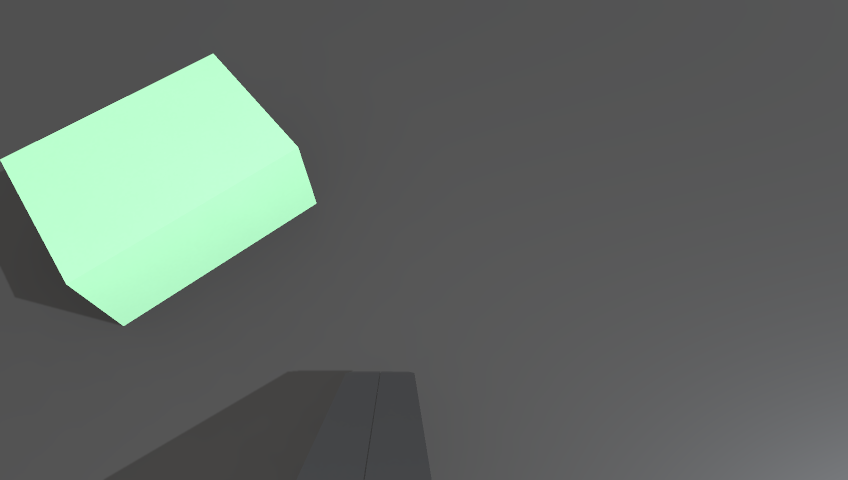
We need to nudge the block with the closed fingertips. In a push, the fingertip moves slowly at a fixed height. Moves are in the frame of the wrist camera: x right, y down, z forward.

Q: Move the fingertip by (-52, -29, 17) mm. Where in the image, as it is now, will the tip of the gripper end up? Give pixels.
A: (168, 242)

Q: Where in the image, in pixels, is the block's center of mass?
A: (170, 183)

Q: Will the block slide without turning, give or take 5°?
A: No
